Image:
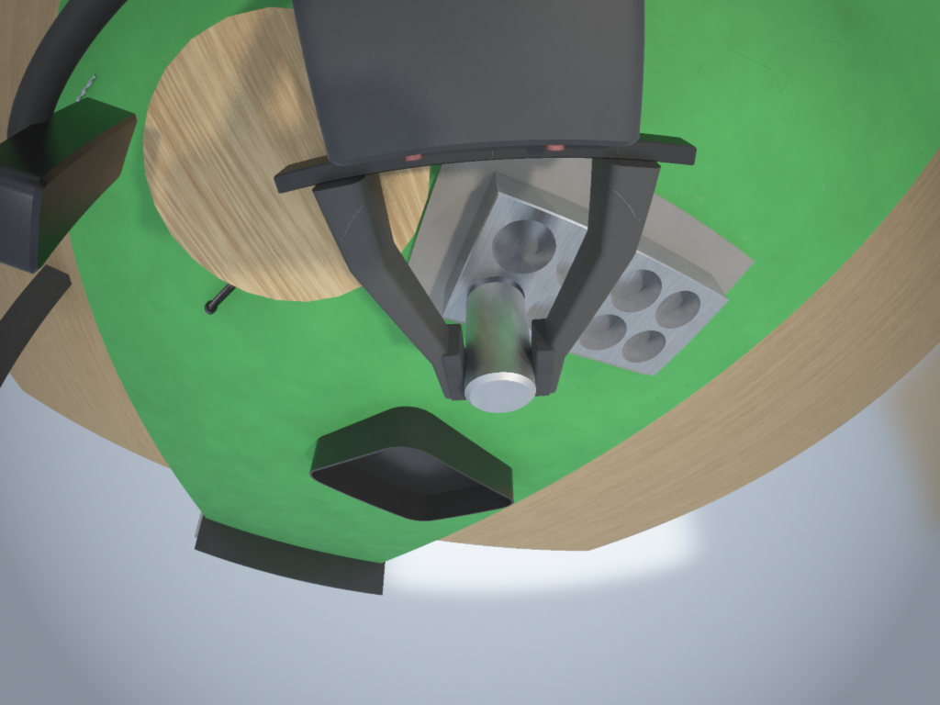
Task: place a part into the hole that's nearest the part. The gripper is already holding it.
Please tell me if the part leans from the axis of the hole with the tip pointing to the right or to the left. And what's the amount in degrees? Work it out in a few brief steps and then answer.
Tip at [495, 301]
50 mm back along its center line: [500, 389]
If it were straight, that would be at [500, 386]
The difference has a component of 0.0 px to the right
At about 2.54 px/mm, that's 0.0 / 2.54 = 0.0 mm
Its rear end leans asin(0.0 / 50) = 0° that way
Answer: 0 degrees

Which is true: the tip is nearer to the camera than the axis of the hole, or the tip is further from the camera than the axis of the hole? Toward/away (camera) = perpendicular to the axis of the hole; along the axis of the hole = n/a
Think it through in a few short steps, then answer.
Tip at [495, 301], hole at [495, 299]
Gap along the axis ≈ 2.8 mm
Pushed straight in, it lands at [494, 298]
Its miss has a component of 1.6 px nearer to the camera
Scale that way ≈ 1.56 px/mm
Offset = 1.6 / 1.56 = 1.0 mm
Answer: Nearer

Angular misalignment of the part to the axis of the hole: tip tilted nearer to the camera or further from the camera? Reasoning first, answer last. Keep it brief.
If it were straight, the part would be seen about 41° from end-on
It's seen about 43° from end-on
Its rear end leans 43 - 41 = 2° further from the camera, so its tip points nearer to the camera
Answer: Nearer
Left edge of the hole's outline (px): [466, 301]
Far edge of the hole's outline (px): [497, 320]
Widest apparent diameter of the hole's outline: 58 px
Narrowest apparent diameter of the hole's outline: 44 px
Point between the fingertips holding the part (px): [499, 381]
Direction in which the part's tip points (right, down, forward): [0.00, -0.78, 0.63]
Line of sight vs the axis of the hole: 40 degrees
